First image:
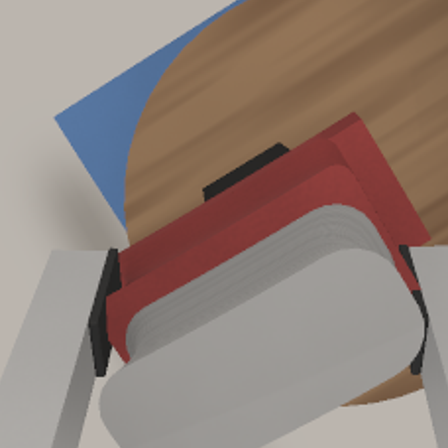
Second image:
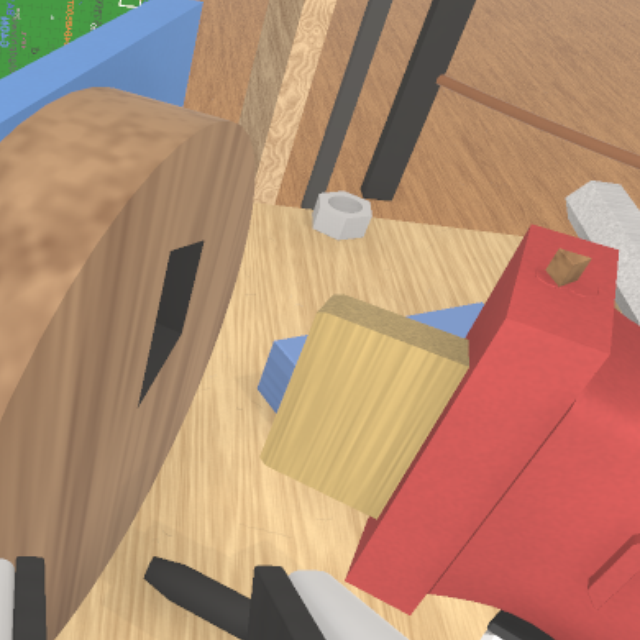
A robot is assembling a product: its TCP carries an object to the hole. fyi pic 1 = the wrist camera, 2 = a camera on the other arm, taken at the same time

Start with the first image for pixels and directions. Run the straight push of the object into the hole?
Yes. It's lined up and straight, so guide it straight in.
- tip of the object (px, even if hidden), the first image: [258, 219]
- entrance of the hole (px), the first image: [258, 194]
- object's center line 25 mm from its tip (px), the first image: [259, 254]
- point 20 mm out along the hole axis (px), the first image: [258, 215]
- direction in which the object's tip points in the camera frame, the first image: [0.10, -0.08, 0.99]
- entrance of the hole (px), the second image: [173, 312]
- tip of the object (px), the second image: [300, 364]
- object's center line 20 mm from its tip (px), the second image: [428, 418]
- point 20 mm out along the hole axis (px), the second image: [282, 357]
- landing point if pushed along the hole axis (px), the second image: [173, 312]
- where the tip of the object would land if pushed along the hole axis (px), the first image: [258, 195]
